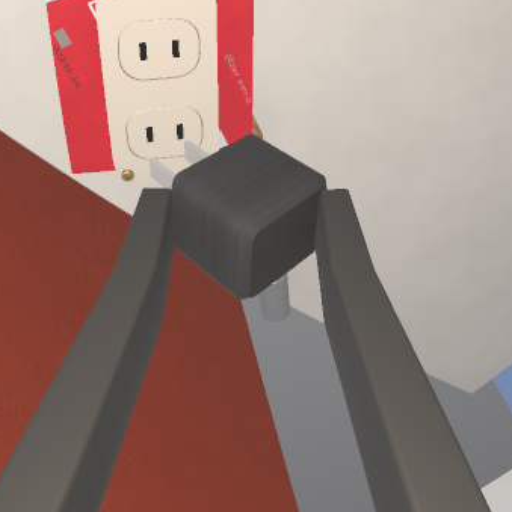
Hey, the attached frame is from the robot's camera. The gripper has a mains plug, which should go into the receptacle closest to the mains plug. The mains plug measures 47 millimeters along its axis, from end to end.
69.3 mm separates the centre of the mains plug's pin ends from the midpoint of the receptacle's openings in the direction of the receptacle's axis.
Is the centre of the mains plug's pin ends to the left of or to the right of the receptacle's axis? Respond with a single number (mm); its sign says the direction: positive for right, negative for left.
-3

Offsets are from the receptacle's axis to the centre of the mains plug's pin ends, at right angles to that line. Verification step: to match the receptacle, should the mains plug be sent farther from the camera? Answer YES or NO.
NO

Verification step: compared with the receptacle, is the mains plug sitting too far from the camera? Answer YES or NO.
YES

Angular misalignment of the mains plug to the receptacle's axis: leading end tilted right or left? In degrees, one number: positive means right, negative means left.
-32.4

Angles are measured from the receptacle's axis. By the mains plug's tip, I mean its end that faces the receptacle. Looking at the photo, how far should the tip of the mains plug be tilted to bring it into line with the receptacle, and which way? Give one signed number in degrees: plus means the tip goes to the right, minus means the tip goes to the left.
32.4°

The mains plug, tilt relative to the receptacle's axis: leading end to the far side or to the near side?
near side

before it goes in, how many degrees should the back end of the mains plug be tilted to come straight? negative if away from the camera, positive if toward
+6.4°
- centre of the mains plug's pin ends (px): x=168, y=157
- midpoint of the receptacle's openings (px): x=159, y=50
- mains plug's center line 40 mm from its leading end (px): x=269, y=229
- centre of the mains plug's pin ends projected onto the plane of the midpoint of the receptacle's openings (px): x=152, y=55
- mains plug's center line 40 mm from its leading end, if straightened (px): x=185, y=253
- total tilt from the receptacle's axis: 33.0 deg
